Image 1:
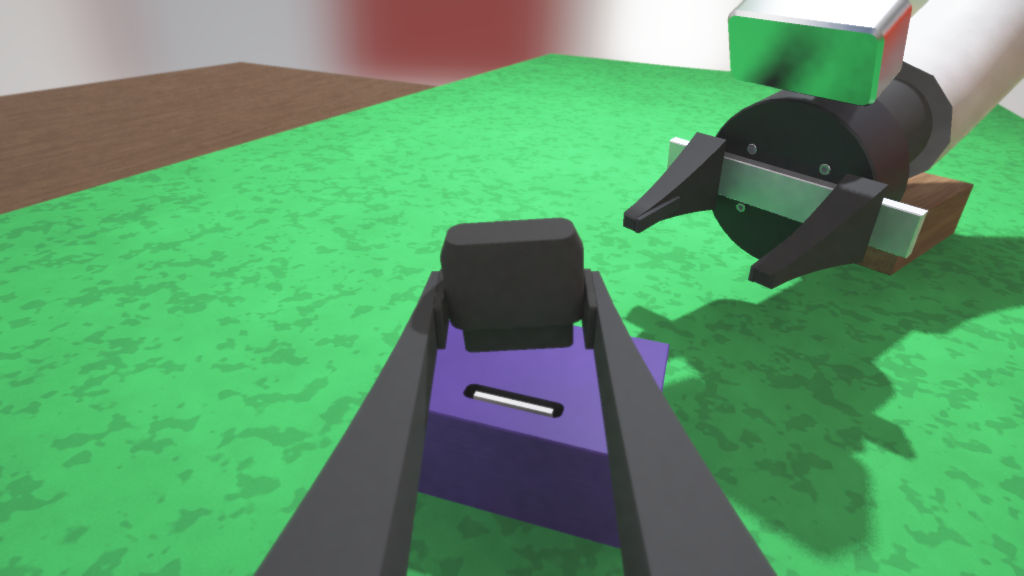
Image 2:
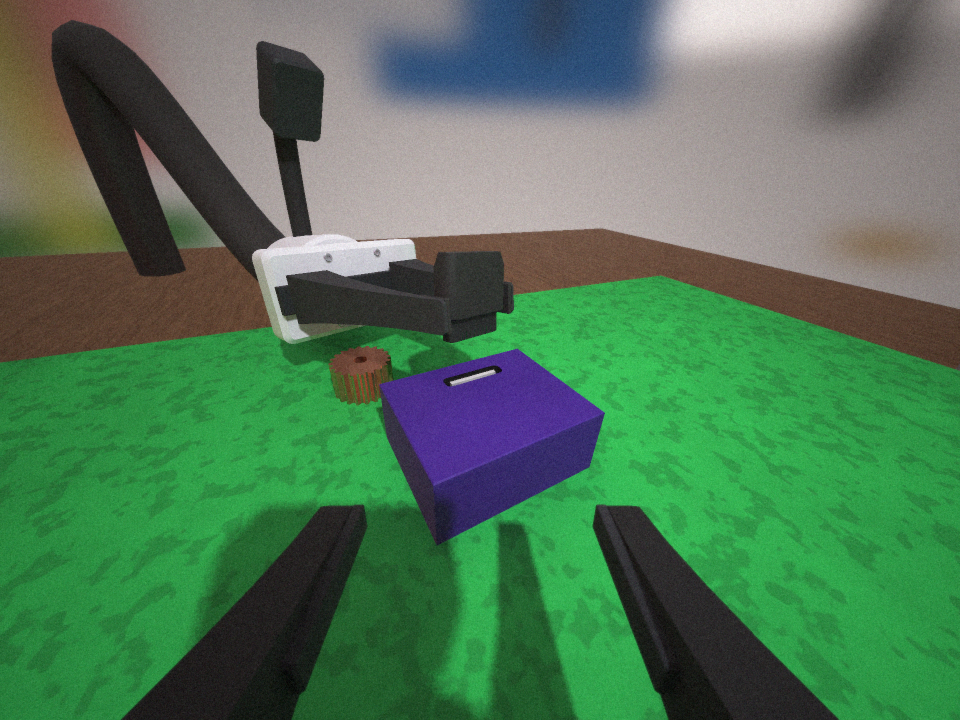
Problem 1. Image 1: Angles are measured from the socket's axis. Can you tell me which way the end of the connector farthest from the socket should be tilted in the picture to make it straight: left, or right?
Right

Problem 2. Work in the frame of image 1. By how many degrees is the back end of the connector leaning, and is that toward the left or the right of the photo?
6°, toward the left.

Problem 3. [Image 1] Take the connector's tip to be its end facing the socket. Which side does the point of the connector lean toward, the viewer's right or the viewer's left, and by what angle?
The viewer's right, 6°

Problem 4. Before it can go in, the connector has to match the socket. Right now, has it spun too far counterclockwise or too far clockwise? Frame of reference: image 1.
counterclockwise

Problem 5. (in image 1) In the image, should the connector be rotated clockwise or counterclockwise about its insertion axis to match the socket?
clockwise

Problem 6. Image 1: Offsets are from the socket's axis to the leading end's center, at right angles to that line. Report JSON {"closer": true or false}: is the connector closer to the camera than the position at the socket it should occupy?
{"closer": true}

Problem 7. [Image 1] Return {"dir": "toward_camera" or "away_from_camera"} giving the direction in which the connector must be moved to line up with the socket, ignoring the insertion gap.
{"dir": "away_from_camera"}

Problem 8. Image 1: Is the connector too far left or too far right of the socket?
right

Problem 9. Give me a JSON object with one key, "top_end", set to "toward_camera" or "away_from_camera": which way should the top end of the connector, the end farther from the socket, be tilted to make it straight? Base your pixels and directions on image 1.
{"top_end": "away_from_camera"}

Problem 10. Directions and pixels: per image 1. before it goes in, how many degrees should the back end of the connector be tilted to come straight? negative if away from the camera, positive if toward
-8°
